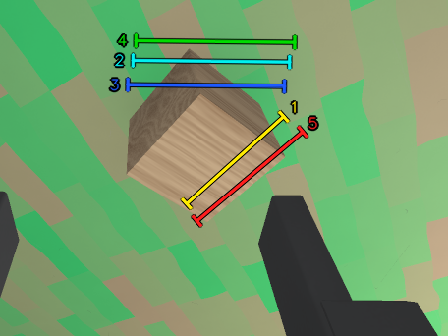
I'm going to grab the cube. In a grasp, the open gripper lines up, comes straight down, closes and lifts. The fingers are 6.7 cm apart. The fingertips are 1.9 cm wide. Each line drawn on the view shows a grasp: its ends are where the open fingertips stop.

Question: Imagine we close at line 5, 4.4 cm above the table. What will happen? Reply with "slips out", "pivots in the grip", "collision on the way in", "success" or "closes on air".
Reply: success
